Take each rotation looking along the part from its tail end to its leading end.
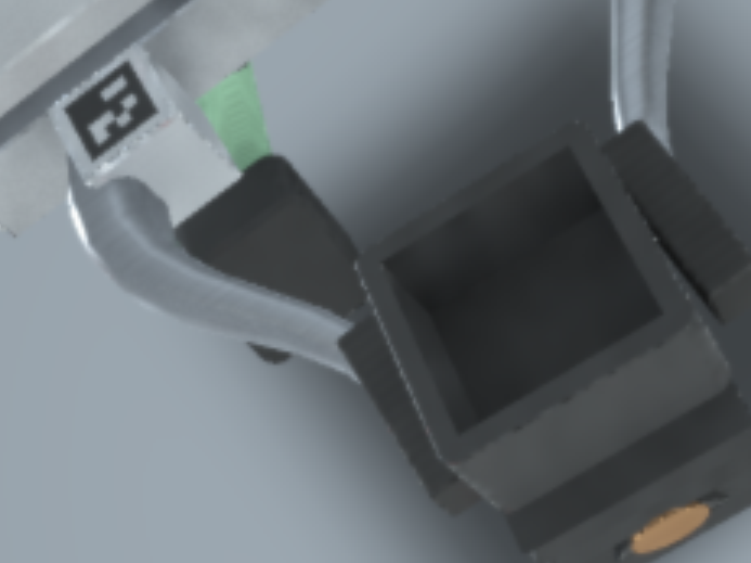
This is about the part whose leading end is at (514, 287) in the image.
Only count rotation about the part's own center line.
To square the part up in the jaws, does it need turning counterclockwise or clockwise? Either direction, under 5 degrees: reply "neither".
clockwise
